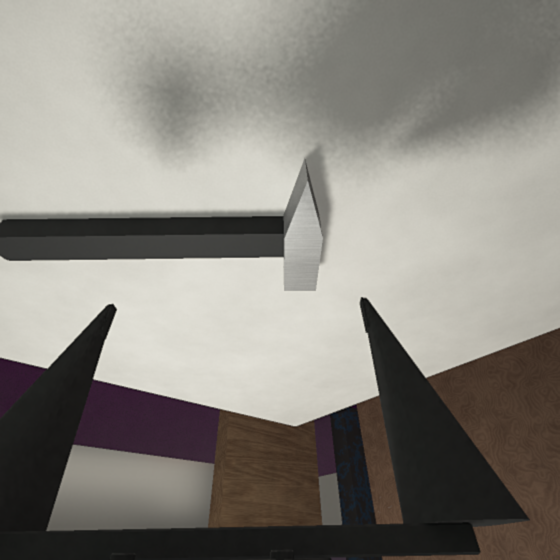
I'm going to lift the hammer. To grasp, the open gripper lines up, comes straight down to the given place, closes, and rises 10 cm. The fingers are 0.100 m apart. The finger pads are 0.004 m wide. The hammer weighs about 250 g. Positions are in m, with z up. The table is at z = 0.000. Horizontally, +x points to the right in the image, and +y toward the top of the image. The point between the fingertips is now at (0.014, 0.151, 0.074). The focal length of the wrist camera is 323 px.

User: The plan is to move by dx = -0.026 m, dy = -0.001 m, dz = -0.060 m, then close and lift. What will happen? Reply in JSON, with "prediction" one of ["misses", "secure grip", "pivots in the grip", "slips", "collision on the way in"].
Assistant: {"prediction": "collision on the way in"}
